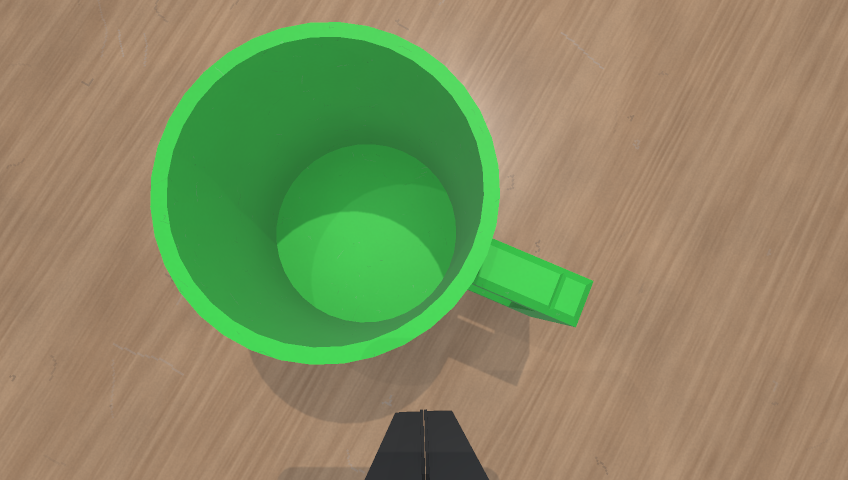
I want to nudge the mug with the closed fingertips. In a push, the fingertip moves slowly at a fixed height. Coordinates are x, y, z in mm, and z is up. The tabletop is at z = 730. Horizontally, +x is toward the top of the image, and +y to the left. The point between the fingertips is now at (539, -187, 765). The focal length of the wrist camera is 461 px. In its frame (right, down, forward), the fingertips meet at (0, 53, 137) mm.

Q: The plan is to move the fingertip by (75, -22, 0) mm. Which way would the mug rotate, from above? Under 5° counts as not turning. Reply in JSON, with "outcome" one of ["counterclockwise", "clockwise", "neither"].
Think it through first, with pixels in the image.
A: The push goes from (423, 419) to (493, 174).
In the image, it goes mostly up.
The center of mass is at (373, 226).
The push's line passes right of the center of mass.
Pushing up, right of the center of mass, turns it counterclockwise.
Answer: {"outcome": "counterclockwise"}
